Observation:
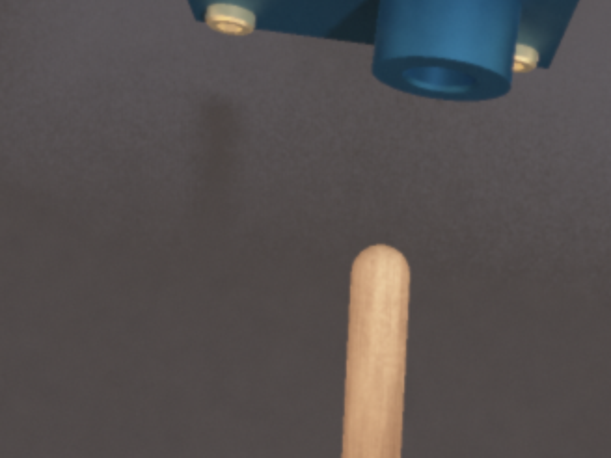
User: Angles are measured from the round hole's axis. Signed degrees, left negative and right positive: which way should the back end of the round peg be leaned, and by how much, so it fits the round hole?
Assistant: -4.3°

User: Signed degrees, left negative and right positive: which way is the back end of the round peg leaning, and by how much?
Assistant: +4.3°

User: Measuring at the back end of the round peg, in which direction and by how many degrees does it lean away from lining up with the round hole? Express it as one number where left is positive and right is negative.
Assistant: -4.3°

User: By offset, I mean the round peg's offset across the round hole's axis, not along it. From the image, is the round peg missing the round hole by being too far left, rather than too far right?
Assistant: Yes

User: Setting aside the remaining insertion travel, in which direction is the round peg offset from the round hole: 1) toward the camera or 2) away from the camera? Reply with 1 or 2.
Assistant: 2
